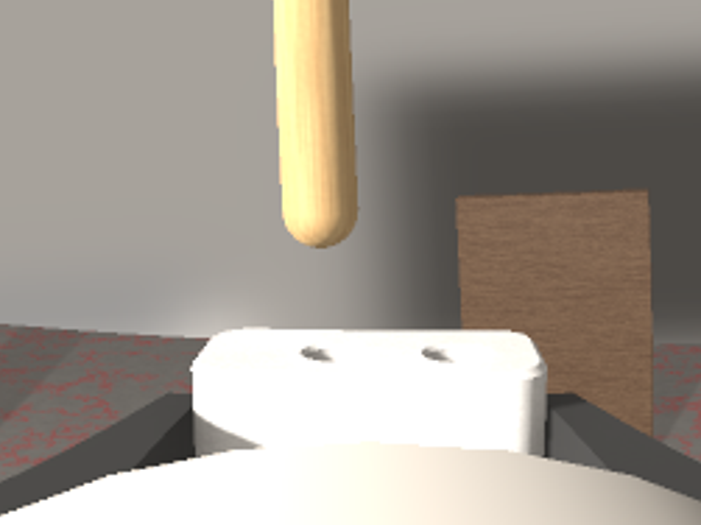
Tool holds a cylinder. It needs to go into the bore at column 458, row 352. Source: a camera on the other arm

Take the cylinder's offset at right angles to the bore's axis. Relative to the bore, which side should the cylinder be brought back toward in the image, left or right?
Right
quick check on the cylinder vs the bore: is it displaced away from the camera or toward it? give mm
toward the camera, 26.8 mm
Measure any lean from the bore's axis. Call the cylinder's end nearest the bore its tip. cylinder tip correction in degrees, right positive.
-2.5
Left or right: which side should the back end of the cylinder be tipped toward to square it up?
Right
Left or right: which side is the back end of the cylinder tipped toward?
Left
